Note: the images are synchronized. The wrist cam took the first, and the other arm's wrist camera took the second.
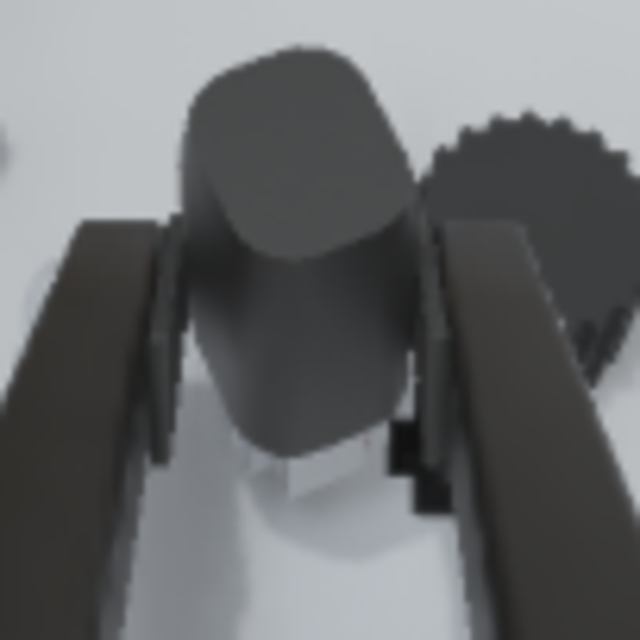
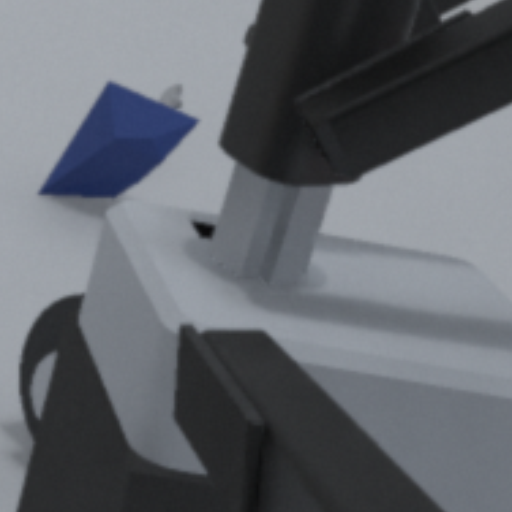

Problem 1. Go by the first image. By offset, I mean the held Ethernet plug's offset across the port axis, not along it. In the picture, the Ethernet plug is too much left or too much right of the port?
Too much left
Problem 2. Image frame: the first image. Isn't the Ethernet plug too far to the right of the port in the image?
No
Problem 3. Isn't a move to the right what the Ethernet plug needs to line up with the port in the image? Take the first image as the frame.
Yes
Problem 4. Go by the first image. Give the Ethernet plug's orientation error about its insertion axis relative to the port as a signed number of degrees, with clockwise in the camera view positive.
-27°
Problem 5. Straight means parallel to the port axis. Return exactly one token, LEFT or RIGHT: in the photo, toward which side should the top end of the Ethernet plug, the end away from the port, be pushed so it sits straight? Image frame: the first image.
RIGHT
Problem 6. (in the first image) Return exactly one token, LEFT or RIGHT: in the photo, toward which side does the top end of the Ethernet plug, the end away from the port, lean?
LEFT
